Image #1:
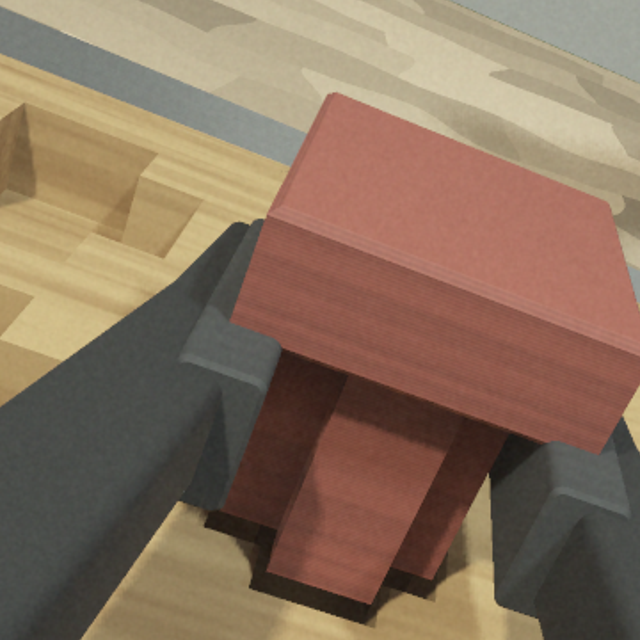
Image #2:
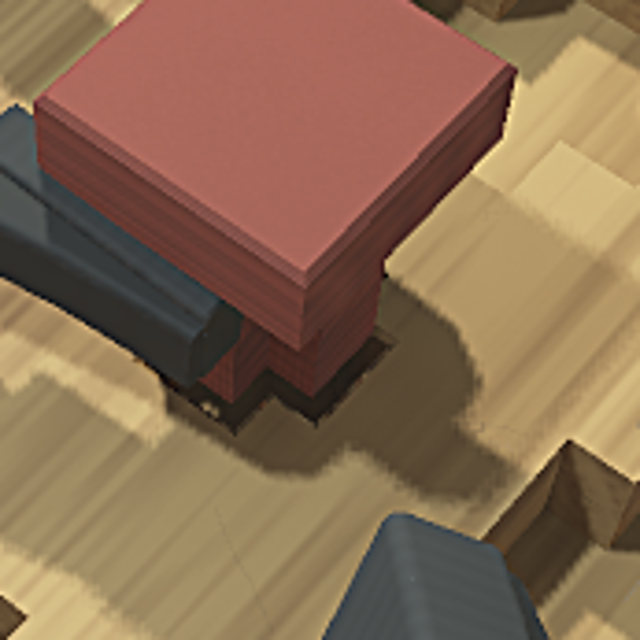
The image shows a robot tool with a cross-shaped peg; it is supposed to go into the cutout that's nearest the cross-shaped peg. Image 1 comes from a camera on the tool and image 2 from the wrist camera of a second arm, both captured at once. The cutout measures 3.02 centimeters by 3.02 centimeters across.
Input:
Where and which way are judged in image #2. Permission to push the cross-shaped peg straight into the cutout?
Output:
Yes. It's lined up and straight, so guide it straight in.

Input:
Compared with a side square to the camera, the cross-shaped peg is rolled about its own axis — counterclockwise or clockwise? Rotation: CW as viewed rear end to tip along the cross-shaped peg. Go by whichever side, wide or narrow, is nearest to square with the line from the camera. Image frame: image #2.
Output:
clockwise
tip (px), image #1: (334, 512)
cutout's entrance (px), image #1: (332, 519)
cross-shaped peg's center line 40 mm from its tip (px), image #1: (452, 250)
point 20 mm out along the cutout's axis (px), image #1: (386, 399)
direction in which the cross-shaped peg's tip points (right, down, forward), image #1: [-0.38, 0.81, 0.45]
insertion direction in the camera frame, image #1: [-0.38, 0.81, 0.45]
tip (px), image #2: (259, 306)
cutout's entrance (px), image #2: (261, 317)
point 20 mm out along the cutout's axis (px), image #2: (268, 228)
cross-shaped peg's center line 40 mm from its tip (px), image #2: (274, 113)
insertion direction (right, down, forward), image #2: [0.00, 0.48, 0.88]
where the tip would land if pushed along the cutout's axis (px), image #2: (259, 313)
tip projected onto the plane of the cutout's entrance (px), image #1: (330, 521)
